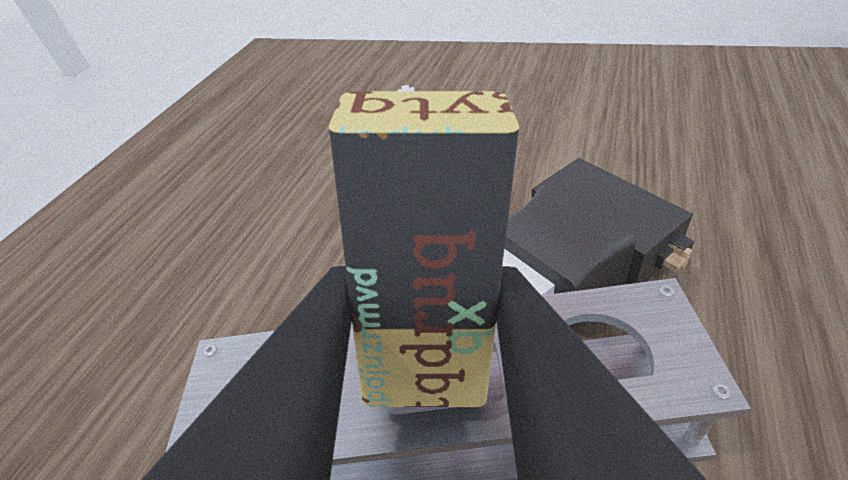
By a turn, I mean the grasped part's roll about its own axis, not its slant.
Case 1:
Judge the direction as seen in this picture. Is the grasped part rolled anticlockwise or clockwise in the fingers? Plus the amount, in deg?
0 degrees

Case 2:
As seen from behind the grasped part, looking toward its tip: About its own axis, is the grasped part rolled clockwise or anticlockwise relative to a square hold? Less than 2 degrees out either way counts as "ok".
ok

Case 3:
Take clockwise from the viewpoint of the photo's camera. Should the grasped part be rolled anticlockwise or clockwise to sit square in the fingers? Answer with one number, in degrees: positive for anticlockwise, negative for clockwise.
0
